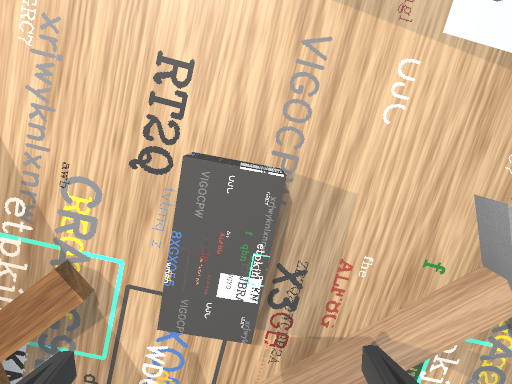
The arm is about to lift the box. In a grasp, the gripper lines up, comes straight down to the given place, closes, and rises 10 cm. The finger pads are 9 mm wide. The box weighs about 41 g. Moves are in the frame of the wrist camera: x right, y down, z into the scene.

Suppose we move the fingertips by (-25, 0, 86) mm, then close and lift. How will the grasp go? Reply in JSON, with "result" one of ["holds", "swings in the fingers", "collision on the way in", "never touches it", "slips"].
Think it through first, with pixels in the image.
Open fingertips: (112, 287) and (272, 285)
Their height above the table: 17 mm
Way in: clear.
The fingers overlap it by 13 mm from their tips.
Width at the pads: 59 mm
Once gripped, the pads press on it about 15° from head-on.
Weight: about 41 g
Center of mass: (221, 245), 25 mm horizontally from the middle of where it's gripped
The pads can hold that.
Answer: {"result": "holds"}

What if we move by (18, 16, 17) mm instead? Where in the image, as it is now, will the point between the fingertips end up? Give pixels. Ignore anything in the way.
(272, 378)

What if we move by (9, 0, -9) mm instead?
(247, 375)

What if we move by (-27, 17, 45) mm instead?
(172, 348)

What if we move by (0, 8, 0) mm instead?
(220, 383)

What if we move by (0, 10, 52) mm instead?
(231, 327)

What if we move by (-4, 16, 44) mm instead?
(222, 345)

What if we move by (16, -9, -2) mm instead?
(267, 334)
